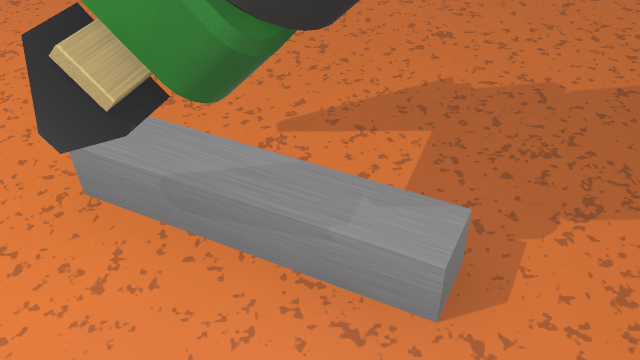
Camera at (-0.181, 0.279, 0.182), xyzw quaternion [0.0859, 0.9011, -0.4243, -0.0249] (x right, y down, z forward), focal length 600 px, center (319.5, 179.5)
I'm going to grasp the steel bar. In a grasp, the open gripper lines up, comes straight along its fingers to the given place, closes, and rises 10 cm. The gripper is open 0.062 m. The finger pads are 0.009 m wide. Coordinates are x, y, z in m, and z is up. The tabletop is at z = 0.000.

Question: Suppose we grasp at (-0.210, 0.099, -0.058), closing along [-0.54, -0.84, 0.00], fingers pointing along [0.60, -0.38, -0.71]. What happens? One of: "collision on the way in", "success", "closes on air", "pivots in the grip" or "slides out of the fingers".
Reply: collision on the way in
